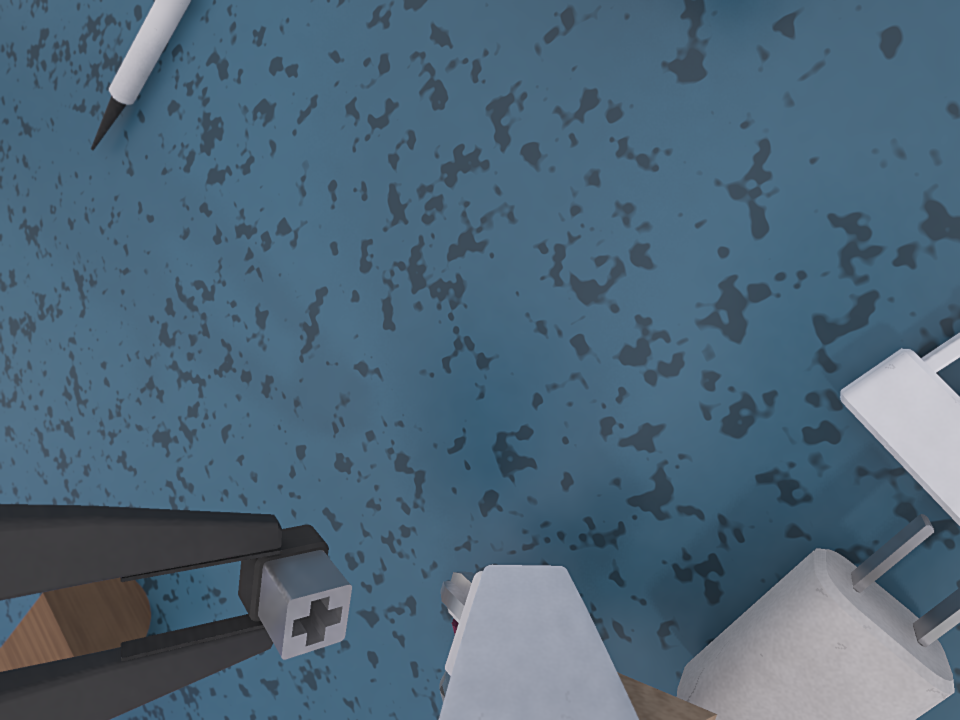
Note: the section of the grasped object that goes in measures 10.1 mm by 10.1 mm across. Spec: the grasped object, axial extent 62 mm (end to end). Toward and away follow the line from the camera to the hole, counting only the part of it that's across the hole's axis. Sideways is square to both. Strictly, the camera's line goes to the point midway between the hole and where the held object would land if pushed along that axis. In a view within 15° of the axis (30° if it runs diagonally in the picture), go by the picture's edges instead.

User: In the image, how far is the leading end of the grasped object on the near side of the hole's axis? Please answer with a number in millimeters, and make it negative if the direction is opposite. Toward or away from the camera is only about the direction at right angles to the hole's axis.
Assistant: -22
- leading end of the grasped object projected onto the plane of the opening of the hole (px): (452, 584)
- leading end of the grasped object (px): (453, 584)
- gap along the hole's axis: 0 mm

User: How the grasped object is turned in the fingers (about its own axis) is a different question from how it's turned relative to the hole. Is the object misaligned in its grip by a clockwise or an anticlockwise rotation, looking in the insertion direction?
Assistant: Clockwise
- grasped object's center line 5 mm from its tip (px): (465, 596)

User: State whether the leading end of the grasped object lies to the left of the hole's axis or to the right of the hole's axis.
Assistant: right

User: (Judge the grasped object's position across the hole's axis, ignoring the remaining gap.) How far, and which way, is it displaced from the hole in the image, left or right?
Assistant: 26 mm right

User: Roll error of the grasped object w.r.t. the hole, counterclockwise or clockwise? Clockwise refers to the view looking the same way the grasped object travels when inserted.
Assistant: clockwise

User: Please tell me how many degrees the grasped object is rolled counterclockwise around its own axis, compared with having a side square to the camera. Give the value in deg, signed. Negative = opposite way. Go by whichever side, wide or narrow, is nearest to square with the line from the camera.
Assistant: +36
